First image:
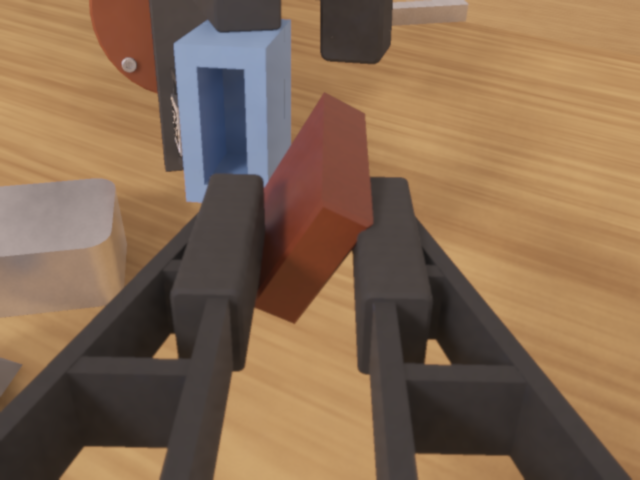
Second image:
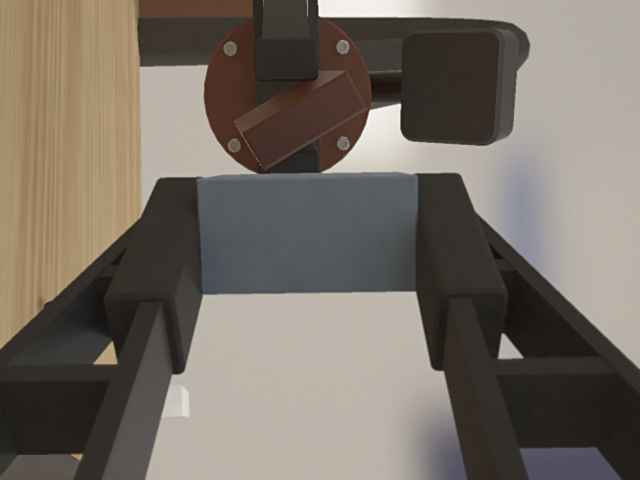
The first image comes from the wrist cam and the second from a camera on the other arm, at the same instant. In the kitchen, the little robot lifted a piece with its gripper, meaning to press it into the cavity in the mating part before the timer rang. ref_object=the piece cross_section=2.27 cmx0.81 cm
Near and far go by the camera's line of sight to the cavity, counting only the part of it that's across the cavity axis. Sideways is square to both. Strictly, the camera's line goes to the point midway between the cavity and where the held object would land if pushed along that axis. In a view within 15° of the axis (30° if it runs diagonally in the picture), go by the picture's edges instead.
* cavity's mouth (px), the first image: [223, 129]
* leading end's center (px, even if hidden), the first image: [312, 150]
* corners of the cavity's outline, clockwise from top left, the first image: [196, 66], [244, 69], [248, 188], [204, 184]
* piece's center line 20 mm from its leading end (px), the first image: [309, 217]
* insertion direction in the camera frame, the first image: [0.14, -0.47, 0.87]
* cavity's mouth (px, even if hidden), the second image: [311, 219]
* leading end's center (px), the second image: [305, 121]
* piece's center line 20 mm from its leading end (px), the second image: [291, 114]
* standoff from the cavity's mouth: 0.005 m
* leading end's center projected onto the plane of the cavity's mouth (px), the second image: [305, 119]
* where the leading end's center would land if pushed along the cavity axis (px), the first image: [316, 139]
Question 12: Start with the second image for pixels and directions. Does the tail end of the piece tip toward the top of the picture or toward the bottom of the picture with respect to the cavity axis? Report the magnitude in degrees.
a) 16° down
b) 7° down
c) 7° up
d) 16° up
c
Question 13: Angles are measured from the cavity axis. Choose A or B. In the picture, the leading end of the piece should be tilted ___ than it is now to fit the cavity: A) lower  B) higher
B
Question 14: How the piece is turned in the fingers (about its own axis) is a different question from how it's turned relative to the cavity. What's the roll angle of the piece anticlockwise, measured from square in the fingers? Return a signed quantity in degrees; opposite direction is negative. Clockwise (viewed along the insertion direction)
-29
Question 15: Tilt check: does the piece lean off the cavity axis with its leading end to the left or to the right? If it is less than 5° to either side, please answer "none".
right
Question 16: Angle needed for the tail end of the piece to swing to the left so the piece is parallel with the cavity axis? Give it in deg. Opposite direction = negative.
-10
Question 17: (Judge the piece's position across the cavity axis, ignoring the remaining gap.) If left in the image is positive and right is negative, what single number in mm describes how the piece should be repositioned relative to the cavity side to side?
-1 mm
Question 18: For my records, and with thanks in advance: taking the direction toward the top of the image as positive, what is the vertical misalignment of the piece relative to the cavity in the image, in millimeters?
+18 mm
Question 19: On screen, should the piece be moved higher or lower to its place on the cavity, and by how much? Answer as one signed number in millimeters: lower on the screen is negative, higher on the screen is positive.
-18 mm
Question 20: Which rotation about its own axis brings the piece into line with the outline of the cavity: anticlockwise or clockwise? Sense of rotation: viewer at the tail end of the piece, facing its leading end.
anticlockwise
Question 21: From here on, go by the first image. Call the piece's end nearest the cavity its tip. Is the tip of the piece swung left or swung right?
It's swung left.
